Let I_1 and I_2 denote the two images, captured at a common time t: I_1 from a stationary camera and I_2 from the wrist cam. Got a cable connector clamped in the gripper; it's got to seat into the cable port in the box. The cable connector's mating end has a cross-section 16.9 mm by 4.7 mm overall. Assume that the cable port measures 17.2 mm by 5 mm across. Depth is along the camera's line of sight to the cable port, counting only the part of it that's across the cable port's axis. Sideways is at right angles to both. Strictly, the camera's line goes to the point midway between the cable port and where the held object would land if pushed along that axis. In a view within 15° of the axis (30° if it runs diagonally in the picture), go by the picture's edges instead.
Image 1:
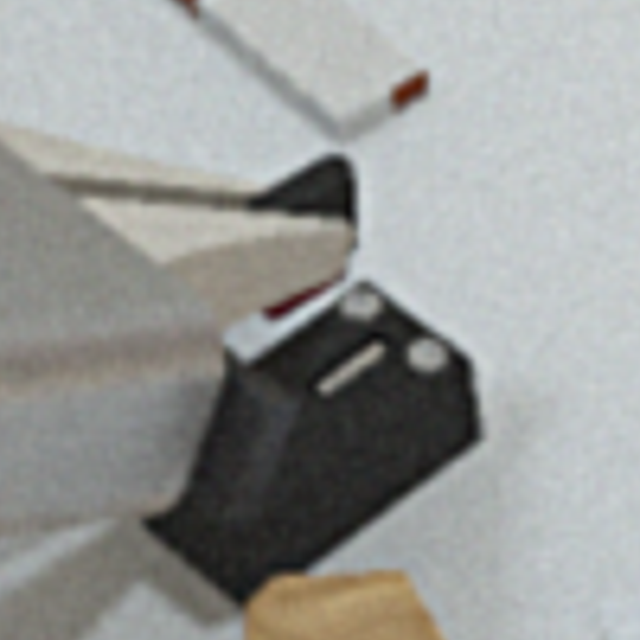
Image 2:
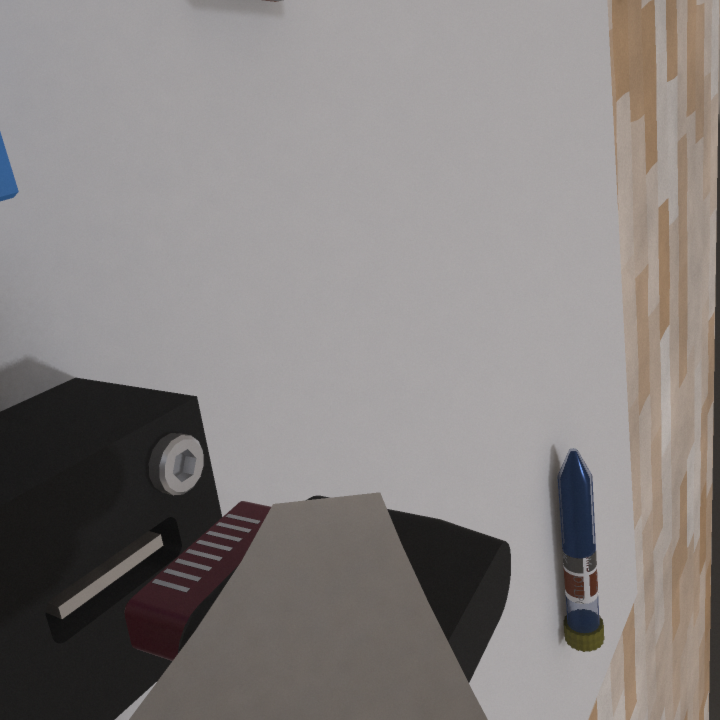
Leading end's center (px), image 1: (302, 295)
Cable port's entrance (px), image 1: (350, 365)
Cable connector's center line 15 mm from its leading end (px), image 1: (301, 230)
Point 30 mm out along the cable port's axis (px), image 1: (329, 242)
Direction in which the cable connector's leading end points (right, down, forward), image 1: [-0.08, 0.73, 0.68]
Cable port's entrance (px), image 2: (119, 576)
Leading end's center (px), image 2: (192, 567)
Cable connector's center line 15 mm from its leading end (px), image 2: (345, 608)
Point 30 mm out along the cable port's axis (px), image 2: (367, 663)
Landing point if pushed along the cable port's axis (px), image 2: (83, 533)
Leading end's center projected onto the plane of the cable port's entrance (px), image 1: (313, 353)
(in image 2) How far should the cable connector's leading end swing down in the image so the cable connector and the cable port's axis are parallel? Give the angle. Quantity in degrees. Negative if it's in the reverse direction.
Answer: -2
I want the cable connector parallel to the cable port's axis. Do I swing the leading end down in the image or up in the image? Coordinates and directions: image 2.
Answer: Up
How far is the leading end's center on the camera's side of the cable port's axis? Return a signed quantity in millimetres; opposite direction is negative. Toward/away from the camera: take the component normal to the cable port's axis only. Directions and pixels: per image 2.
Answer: 7
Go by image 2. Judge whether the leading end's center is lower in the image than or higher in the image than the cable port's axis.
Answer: Higher
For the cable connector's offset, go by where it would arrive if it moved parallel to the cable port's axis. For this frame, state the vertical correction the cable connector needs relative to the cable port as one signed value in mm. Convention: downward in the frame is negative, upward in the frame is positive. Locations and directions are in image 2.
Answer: -3 mm
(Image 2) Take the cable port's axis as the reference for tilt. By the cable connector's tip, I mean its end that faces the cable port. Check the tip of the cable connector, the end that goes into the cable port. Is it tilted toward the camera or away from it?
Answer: Toward the camera
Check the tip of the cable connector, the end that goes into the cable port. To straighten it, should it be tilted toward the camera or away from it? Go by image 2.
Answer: Away from it
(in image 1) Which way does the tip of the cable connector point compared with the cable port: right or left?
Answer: Left
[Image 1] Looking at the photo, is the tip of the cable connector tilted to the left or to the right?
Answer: To the left.
